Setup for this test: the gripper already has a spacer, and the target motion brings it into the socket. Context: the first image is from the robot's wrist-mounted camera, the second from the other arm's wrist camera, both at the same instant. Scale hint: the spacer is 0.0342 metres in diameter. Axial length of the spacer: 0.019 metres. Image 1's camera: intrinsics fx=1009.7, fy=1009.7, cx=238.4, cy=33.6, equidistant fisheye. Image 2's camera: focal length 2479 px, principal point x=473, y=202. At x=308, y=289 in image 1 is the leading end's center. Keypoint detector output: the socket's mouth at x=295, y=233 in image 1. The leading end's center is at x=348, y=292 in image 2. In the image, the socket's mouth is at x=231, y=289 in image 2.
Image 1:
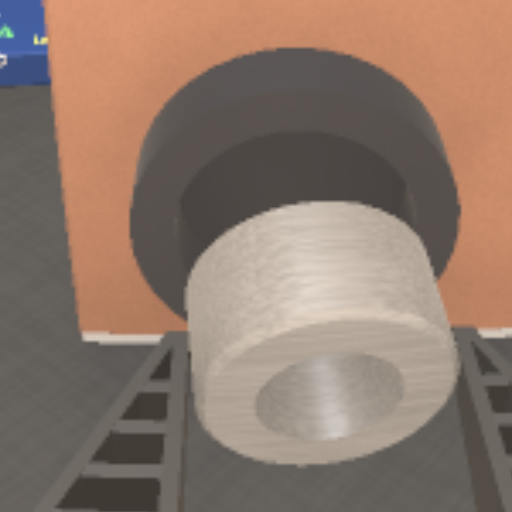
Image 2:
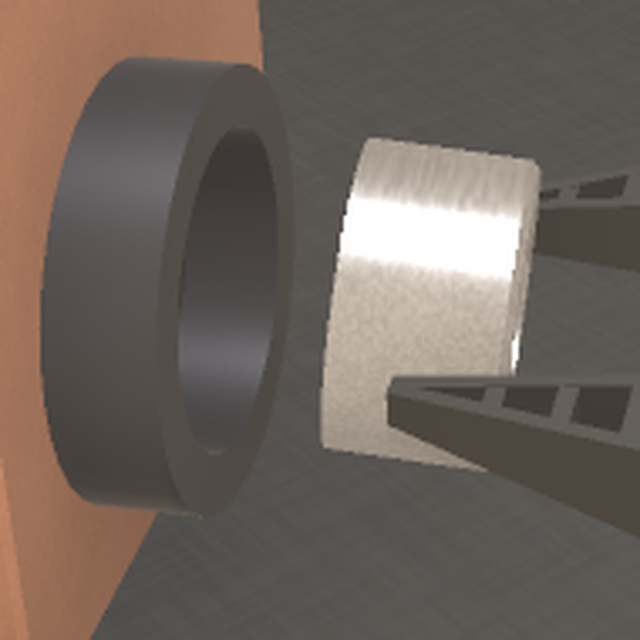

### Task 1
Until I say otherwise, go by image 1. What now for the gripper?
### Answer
Swing the spacer's back end 5° to the left and 8° nearer to the camera, pivoting on its leading end. Move the spacer 1.2 mm to the left. Then push it straight in.

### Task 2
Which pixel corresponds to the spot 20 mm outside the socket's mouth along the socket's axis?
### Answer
x=302, y=324

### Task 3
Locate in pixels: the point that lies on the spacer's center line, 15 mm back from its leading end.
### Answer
x=325, y=375

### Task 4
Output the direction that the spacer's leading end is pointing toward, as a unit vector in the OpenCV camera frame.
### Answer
[-0.10, -0.56, 0.82]

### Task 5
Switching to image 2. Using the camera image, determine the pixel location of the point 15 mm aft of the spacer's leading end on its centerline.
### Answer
x=484, y=312

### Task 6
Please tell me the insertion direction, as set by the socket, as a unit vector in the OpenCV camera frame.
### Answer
[-0.98, -0.08, 0.20]

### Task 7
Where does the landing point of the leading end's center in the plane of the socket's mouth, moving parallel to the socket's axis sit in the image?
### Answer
x=234, y=282

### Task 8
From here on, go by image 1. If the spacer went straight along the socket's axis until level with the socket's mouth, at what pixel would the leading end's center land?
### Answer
x=303, y=232
